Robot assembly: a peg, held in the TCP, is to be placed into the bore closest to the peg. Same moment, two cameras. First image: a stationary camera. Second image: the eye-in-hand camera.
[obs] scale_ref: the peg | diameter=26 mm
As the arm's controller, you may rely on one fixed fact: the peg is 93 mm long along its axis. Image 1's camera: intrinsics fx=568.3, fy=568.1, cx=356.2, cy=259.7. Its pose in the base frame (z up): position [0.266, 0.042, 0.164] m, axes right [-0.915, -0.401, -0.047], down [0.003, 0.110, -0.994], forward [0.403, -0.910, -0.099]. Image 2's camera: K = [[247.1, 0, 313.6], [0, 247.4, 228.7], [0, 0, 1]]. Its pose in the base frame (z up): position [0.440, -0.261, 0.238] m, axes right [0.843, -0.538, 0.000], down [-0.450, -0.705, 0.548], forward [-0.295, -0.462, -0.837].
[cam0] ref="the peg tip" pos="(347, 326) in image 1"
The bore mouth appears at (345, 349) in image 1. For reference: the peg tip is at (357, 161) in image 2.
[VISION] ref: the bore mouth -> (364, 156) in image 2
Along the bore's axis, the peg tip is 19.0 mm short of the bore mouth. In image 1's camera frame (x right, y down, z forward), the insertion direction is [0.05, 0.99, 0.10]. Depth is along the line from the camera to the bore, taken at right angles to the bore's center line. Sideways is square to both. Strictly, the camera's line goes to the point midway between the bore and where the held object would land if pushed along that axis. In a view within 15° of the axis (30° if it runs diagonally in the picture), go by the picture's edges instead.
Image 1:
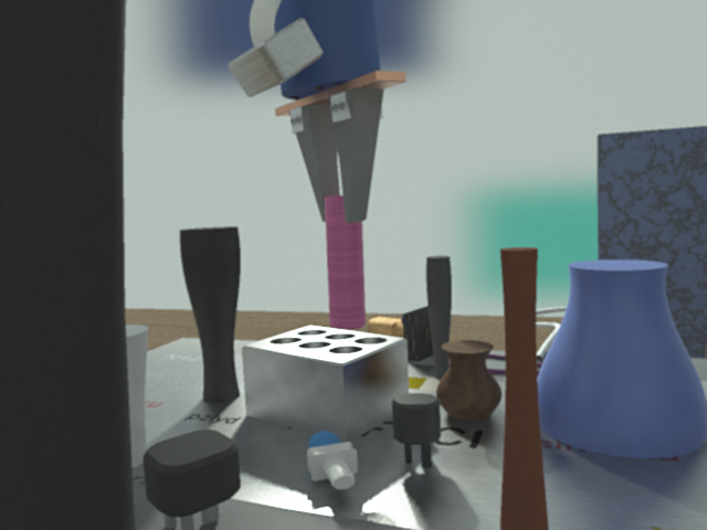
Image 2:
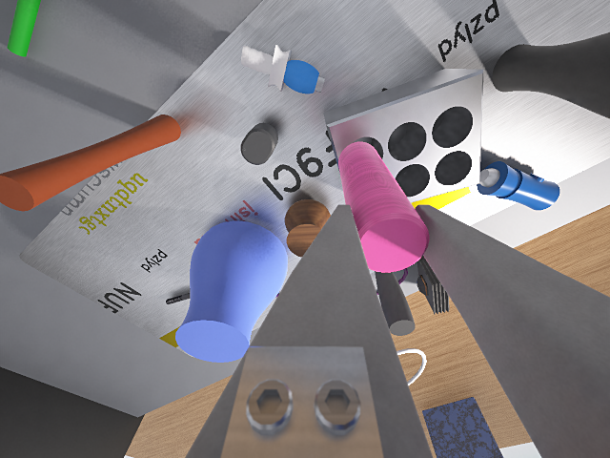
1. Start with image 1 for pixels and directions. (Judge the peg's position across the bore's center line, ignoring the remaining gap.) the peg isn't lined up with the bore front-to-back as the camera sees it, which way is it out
forward, toward the camera

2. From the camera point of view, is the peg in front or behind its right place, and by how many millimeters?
In front, 8.0 mm

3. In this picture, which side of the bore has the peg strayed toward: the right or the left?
It has strayed toward the right.

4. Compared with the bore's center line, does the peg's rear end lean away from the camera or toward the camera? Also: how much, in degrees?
1 degree toward

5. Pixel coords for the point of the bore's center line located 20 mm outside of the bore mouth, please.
(344, 322)

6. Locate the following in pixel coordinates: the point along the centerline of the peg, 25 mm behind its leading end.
(346, 292)

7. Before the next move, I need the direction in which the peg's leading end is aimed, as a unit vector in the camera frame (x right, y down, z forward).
[0.03, 0.99, 0.12]

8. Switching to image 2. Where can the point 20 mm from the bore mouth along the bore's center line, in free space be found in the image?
(369, 165)

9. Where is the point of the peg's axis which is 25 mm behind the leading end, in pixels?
(363, 175)

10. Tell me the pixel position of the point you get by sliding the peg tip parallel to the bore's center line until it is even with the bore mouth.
(354, 153)

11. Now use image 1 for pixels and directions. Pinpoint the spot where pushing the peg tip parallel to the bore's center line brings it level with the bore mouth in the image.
(349, 352)

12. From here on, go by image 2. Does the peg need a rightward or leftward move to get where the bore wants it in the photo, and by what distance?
Rightward, 5.6 mm

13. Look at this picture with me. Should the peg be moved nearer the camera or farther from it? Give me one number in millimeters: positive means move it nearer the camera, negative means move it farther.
-6.1 mm

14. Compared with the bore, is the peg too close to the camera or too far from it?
Too close
